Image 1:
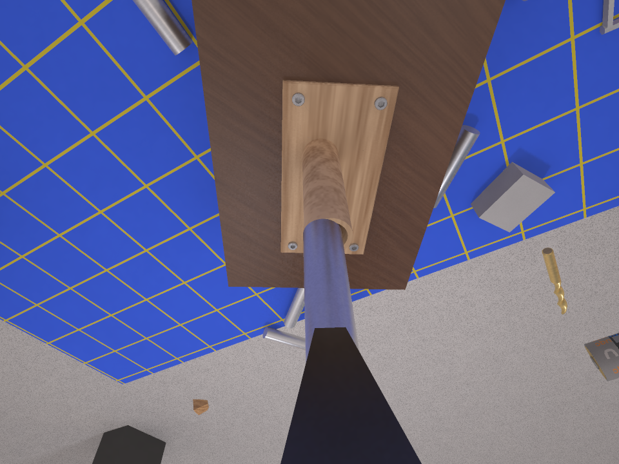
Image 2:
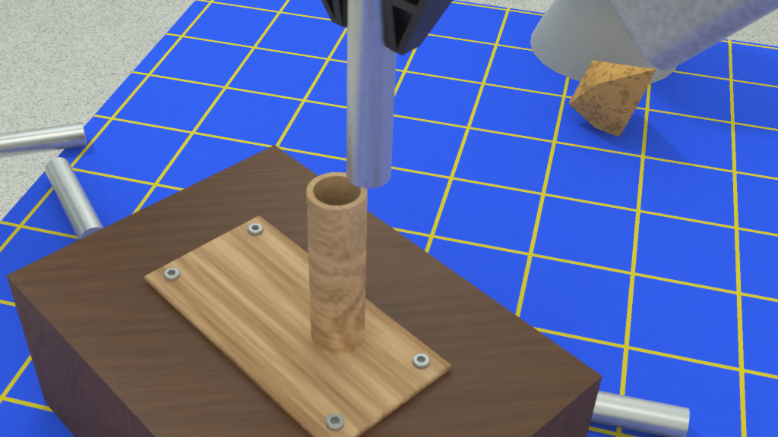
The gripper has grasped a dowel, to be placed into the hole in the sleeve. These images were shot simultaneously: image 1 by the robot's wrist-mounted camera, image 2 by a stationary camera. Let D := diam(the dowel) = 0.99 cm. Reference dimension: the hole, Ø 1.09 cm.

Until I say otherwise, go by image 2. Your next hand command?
Shift the dowel 7.1 mm left and 3.7 mm away from the camera. Then guide it straight in.
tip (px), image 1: [322, 234]
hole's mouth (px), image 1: [328, 237]
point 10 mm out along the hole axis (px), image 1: [331, 262]
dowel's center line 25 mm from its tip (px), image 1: [329, 314]
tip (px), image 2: [368, 174]
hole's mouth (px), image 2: [336, 190]
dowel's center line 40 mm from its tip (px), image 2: [372, 11]
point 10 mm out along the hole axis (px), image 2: [336, 155]
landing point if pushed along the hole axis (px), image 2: [368, 200]
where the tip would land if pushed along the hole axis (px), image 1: [320, 216]
